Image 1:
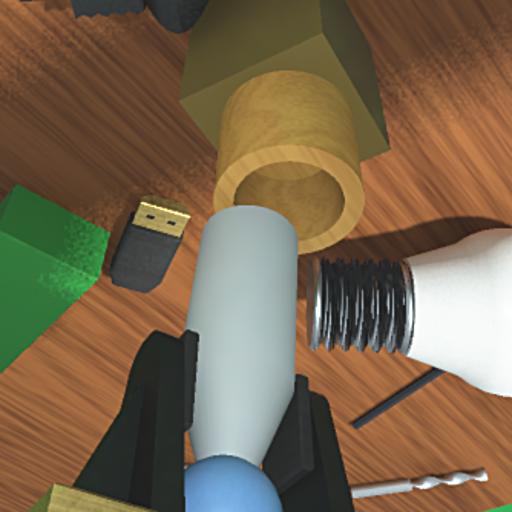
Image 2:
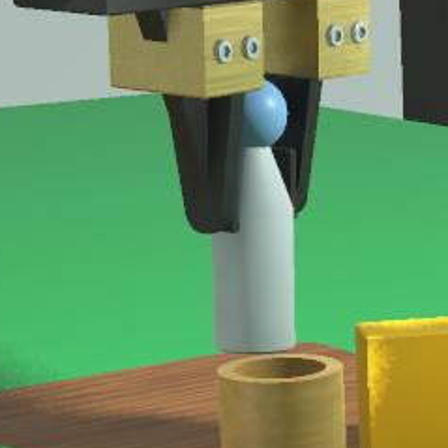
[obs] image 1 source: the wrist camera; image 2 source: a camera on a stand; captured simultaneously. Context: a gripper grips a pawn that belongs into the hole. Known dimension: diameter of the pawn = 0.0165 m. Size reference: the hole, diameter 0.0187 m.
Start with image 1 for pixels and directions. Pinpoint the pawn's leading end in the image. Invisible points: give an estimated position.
(249, 239)

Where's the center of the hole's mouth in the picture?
(288, 203)

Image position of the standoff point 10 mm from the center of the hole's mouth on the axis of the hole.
(289, 247)

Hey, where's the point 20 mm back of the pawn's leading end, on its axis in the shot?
(240, 334)

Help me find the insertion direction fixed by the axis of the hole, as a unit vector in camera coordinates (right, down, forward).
[0.01, -0.63, 0.78]

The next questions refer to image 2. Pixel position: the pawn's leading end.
(254, 347)

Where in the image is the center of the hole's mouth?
(280, 367)

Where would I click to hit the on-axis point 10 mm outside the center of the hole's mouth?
(277, 319)

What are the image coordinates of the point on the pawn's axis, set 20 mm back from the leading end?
(252, 249)

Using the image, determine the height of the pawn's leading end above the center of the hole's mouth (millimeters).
2.8 mm

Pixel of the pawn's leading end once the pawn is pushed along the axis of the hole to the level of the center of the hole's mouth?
(255, 361)

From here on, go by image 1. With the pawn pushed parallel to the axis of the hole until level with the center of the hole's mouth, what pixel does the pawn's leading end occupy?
(250, 227)

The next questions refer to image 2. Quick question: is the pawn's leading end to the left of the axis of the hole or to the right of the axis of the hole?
left

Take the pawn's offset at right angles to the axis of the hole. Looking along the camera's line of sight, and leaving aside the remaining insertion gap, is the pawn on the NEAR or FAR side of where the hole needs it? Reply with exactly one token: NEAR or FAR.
FAR

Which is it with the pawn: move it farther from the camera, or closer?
Move it closer to the camera, 7.2 mm.

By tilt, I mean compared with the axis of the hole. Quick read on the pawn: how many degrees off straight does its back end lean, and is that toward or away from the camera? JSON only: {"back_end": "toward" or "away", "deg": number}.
{"back_end": "away", "deg": 2}

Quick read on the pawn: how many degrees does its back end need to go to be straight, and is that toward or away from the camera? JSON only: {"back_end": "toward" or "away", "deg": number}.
{"back_end": "toward", "deg": 2}

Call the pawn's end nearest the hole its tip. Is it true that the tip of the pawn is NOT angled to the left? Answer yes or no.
no

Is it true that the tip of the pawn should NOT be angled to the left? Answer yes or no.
yes
